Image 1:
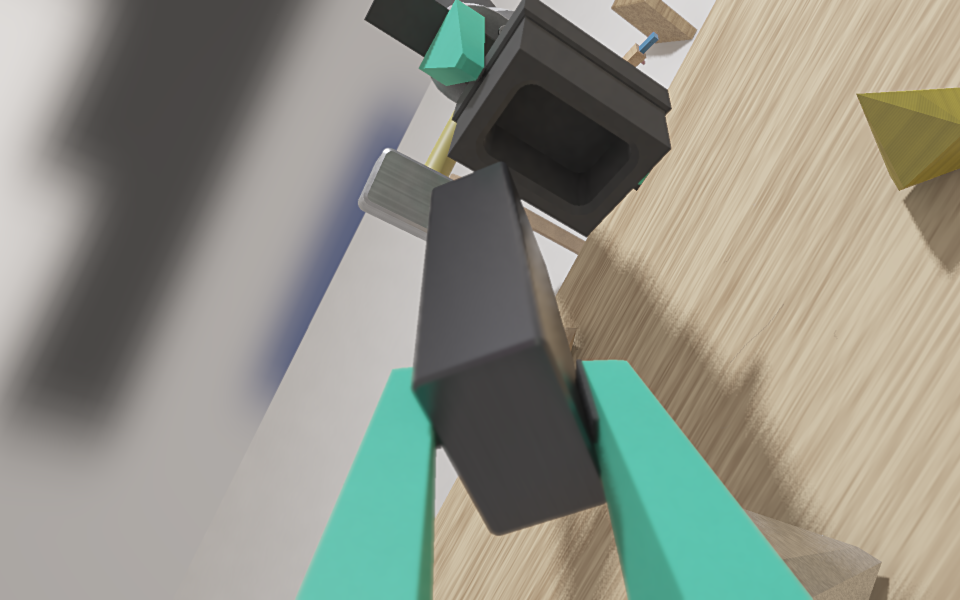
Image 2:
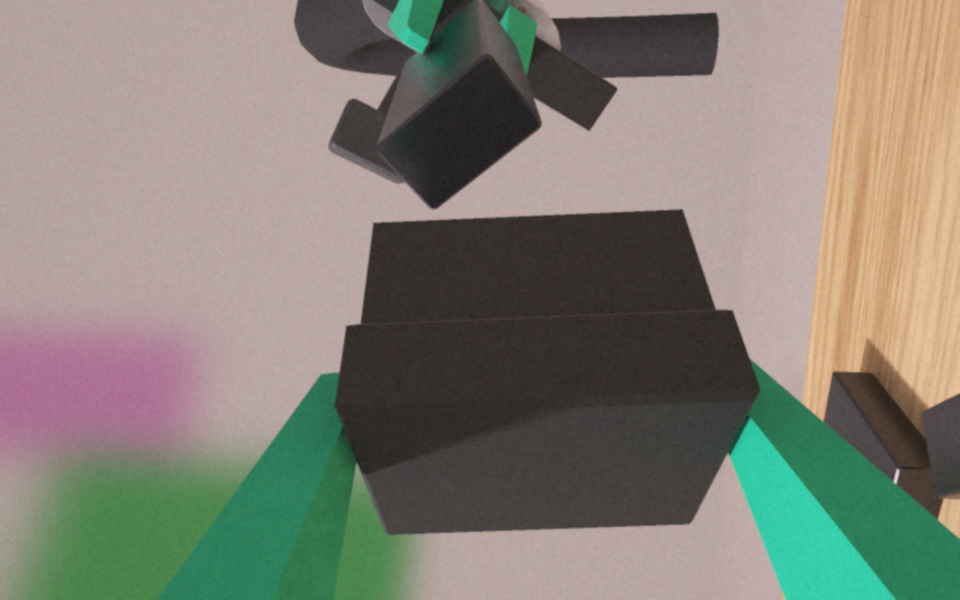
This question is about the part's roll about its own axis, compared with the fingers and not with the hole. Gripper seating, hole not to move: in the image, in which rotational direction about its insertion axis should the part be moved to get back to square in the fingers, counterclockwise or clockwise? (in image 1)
Clockwise
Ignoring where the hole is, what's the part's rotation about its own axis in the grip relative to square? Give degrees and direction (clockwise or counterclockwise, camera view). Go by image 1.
21° counterclockwise
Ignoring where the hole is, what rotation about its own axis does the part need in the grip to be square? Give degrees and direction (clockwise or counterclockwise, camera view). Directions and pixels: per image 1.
21° clockwise
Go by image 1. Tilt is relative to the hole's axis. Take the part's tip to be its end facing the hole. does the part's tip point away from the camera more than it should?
yes
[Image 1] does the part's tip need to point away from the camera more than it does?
no
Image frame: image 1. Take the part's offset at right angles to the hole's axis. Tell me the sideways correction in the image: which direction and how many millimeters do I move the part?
Right, 14 mm
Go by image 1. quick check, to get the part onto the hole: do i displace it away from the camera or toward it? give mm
toward the camera, 2 mm
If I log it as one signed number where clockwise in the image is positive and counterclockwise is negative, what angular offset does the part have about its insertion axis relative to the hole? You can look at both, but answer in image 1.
36°
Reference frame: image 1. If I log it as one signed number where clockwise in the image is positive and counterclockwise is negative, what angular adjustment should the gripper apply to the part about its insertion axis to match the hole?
-36°
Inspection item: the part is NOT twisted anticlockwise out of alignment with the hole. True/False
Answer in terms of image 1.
True
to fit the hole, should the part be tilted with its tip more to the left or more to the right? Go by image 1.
right
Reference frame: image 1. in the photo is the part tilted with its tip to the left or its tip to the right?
left
